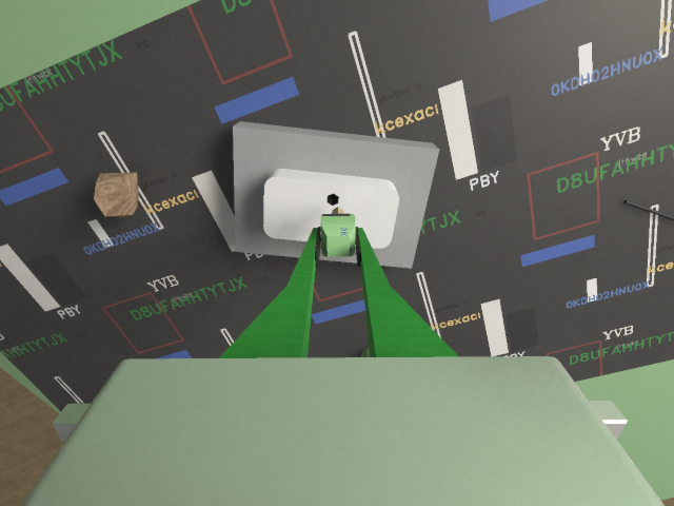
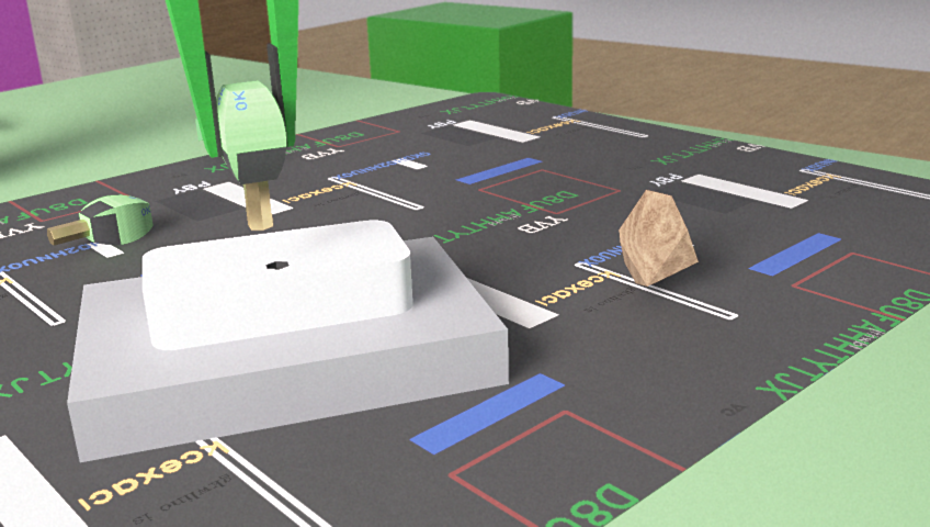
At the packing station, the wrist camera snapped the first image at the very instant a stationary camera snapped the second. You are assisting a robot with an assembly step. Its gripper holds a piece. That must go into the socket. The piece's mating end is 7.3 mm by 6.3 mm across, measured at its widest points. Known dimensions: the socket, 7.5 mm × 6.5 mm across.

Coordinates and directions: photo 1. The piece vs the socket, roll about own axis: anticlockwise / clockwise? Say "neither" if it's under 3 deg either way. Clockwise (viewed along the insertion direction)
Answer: Anticlockwise

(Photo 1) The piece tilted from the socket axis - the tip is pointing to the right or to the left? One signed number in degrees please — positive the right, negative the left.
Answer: 0

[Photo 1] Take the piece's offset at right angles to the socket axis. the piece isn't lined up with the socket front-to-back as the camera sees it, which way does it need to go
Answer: forward, toward the camera
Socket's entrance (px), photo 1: (332, 199)
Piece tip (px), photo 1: (337, 212)
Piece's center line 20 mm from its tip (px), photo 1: (338, 228)
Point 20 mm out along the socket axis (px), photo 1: (332, 213)
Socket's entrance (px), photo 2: (277, 265)
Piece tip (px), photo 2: (260, 226)
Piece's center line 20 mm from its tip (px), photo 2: (252, 157)
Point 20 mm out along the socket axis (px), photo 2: (269, 198)
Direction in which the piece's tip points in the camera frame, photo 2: [0.03, 0.92, 0.38]
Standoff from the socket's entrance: 11.2 mm
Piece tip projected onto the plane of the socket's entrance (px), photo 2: (265, 263)
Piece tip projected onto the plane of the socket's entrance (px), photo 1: (337, 205)
